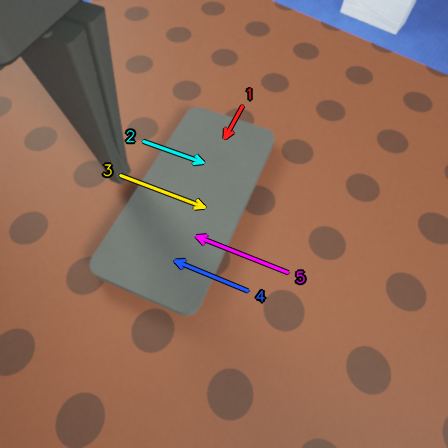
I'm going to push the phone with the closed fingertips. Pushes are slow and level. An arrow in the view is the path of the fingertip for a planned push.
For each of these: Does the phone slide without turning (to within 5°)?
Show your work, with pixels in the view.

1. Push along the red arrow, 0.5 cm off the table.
Center of mass: [192, 196]
Path: [242, 106] to [225, 137]
The line of the push goes through the center of mass.
That leaves almost no lever to turn it.
Answer: Yes
